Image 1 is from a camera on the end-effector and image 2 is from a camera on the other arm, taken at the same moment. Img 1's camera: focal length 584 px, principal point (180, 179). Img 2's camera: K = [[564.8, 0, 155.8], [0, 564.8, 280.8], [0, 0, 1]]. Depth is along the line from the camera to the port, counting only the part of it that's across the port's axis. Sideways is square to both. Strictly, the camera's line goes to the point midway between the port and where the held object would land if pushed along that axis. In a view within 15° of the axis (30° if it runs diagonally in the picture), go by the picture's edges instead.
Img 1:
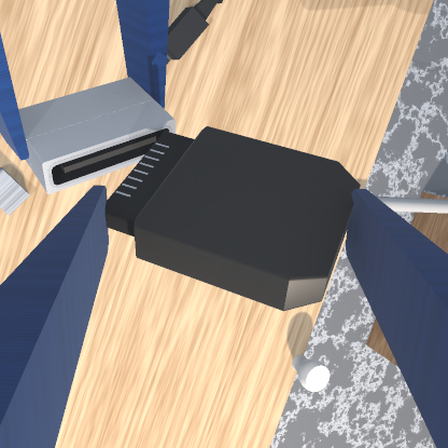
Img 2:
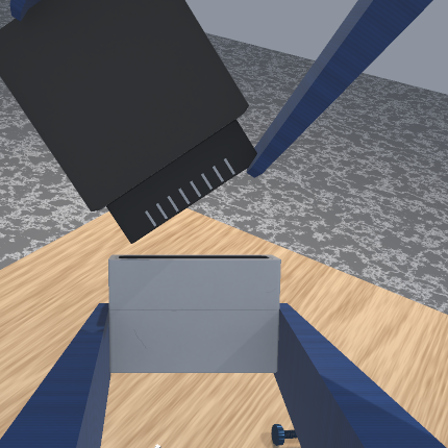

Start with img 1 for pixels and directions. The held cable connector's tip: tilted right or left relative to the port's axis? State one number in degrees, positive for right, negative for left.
-29
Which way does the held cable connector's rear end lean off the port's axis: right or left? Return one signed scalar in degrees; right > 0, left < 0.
29
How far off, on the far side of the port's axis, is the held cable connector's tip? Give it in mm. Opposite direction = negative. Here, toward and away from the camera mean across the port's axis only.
-2
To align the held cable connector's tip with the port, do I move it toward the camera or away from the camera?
away
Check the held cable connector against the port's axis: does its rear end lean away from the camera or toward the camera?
away
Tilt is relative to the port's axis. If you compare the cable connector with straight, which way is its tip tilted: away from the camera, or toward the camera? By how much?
Toward the camera, 17 degrees
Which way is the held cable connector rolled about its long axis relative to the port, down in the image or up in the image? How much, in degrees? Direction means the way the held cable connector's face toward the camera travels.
1 degree down
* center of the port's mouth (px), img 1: (113, 155)
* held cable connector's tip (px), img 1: (135, 175)
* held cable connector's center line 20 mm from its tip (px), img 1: (216, 200)
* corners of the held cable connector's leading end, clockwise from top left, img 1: (165, 128), (165, 146), (101, 227), (98, 209)
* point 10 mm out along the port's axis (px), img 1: (132, 178)
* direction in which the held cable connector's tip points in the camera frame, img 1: [-0.91, -0.28, 0.32]
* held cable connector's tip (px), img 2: (194, 201)
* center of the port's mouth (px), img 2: (193, 257)
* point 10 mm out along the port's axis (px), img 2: (193, 209)
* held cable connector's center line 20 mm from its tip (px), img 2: (140, 117)
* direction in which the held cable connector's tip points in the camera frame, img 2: [0.55, 0.82, 0.13]
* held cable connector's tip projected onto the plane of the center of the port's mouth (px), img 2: (194, 258)
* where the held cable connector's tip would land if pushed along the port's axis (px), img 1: (112, 148)
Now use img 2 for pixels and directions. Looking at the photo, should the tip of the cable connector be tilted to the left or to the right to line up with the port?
To the left.
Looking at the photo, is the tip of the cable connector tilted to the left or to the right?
To the right.
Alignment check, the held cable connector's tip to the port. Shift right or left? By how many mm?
0 mm
